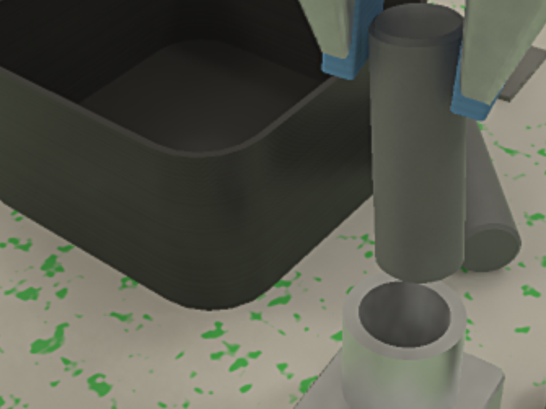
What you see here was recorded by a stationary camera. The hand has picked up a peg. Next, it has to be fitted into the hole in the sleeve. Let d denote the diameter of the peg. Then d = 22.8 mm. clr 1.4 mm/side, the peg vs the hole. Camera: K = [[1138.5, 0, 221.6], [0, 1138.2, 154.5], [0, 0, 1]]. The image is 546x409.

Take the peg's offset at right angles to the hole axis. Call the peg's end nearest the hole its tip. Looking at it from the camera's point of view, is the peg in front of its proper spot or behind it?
front
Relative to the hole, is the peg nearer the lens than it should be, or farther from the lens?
Nearer
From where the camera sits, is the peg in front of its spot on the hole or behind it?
in front
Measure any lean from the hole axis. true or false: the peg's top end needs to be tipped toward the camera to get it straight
true
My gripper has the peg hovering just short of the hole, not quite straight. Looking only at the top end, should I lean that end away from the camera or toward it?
Toward the camera.
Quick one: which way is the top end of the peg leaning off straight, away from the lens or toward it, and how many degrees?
Away from the lens, 7°
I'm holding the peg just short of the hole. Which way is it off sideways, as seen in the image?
Right.
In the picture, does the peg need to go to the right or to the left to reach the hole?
It needs to go to the left.
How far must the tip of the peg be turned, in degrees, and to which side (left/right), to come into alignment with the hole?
4 degrees, left
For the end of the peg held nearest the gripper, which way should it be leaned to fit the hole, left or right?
right
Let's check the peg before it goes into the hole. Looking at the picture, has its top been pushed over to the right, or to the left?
Left
